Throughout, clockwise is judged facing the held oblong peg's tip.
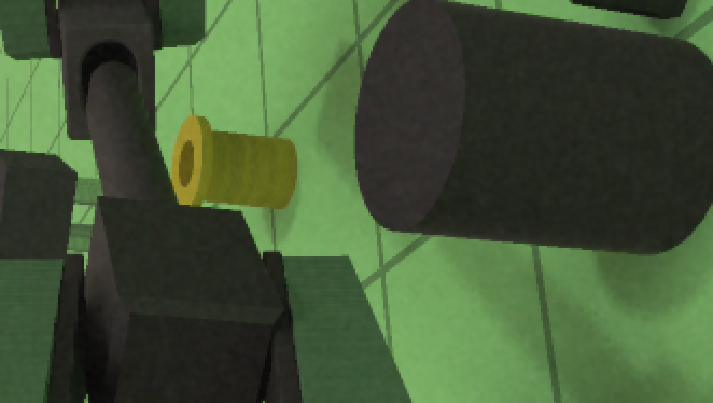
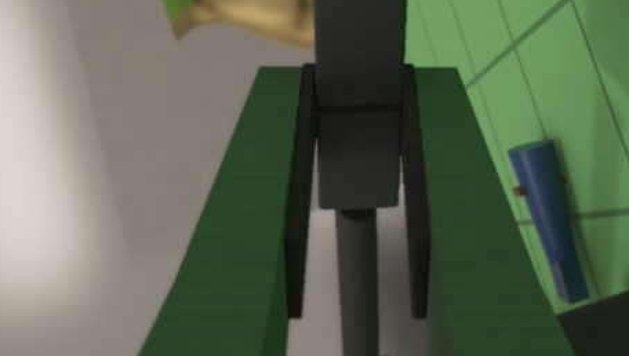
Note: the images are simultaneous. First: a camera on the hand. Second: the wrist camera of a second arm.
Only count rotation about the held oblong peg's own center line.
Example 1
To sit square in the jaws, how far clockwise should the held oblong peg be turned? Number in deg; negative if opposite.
10

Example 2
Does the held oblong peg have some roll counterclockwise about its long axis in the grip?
yes
